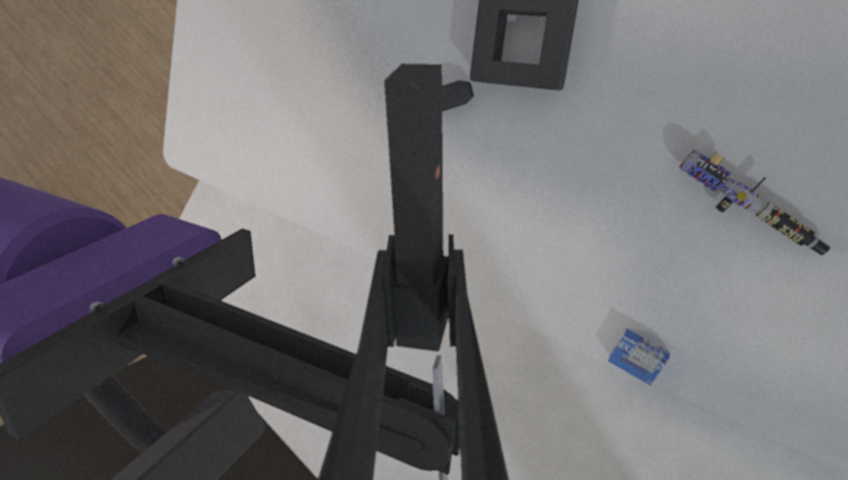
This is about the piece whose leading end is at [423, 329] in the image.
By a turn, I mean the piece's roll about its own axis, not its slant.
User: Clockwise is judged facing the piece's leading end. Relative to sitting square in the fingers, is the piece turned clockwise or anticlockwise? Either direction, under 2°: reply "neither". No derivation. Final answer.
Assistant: Anticlockwise

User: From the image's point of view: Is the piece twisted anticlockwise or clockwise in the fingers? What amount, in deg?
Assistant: 11° clockwise
